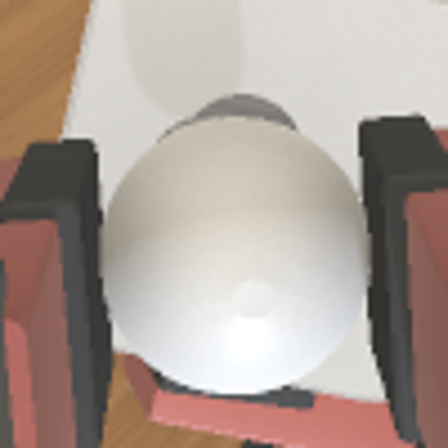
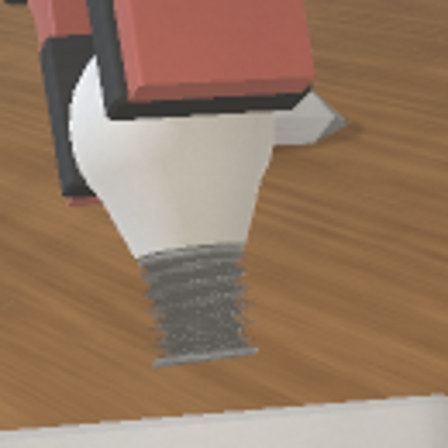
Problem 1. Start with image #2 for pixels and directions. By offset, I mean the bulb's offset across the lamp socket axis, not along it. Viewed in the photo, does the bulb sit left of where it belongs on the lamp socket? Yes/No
Yes
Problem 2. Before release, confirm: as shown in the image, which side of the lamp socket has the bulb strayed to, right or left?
Left
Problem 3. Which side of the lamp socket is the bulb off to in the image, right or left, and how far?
Left, 1.4 mm
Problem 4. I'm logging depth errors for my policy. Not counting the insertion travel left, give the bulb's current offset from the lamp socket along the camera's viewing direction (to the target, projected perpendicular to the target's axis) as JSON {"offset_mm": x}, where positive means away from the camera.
{"offset_mm": 4.5}
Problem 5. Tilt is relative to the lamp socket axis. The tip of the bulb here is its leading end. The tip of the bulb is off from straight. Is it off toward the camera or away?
away
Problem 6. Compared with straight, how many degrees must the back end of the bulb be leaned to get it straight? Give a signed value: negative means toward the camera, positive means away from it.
+6°
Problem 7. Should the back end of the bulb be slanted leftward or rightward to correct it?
It should be slanted rightward.
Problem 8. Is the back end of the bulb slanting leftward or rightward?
It slants leftward.
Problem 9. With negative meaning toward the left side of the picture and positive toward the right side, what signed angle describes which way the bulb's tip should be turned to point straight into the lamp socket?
-3°
